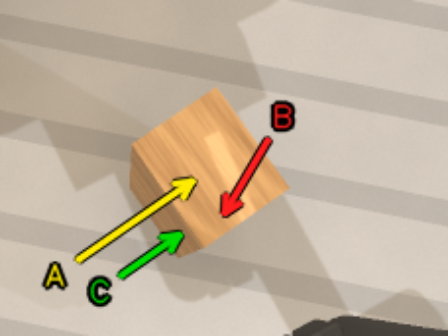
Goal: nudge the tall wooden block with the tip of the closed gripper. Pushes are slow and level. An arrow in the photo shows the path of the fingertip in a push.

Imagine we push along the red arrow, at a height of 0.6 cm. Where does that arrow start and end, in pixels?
From [267, 140] to [224, 213]

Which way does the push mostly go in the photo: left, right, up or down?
down

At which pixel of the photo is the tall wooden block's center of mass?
[193, 187]

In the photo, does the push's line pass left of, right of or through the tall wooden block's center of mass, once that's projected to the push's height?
Right of it

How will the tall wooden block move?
It slides, and turns clockwise by about 25° (seen from above).
